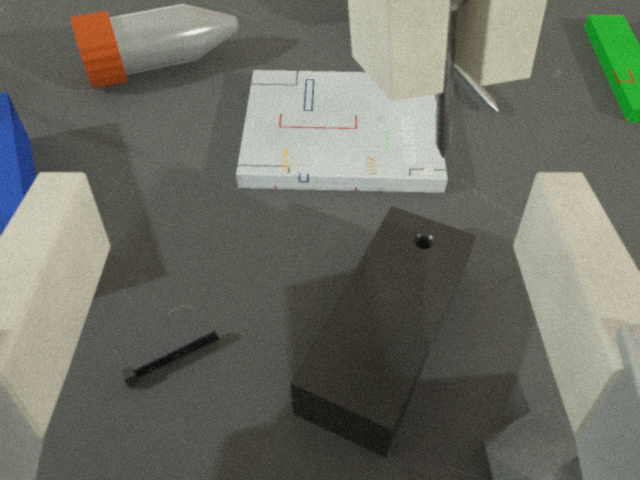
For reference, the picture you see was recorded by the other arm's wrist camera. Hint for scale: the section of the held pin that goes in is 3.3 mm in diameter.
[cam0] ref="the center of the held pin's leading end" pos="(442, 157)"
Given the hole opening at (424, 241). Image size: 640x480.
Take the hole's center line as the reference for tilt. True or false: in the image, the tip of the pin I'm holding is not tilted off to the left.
True
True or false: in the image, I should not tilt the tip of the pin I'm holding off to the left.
False
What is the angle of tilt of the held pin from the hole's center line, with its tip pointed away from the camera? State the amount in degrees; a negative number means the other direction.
+10
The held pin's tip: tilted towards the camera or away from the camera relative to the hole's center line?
Away
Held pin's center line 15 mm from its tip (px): (443, 109)
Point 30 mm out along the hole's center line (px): (442, 155)
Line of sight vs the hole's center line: 41°
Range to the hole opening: 16.2 cm
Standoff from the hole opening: 30 mm
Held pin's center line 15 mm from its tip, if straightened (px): (454, 102)
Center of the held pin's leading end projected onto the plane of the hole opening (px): (424, 241)
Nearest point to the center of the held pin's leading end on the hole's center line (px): (442, 157)
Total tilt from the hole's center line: 12°
